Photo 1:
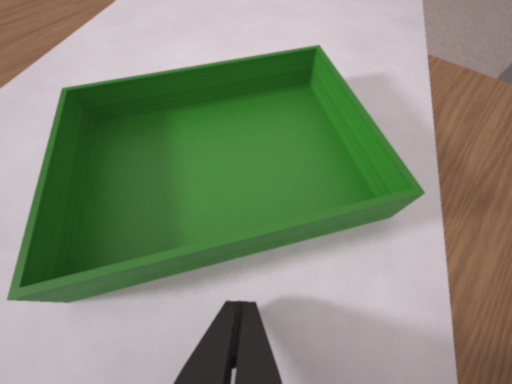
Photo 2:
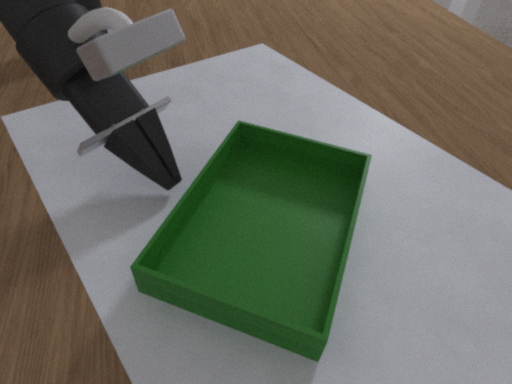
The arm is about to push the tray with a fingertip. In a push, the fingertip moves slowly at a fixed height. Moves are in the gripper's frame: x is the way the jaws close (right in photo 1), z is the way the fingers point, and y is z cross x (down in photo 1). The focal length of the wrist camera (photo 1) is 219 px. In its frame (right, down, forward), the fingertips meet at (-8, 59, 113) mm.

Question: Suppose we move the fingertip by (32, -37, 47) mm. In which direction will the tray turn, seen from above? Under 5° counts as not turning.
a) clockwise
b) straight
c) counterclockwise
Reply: c

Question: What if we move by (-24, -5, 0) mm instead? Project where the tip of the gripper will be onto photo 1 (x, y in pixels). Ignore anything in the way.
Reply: (195, 297)

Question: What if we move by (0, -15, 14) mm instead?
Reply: (243, 264)
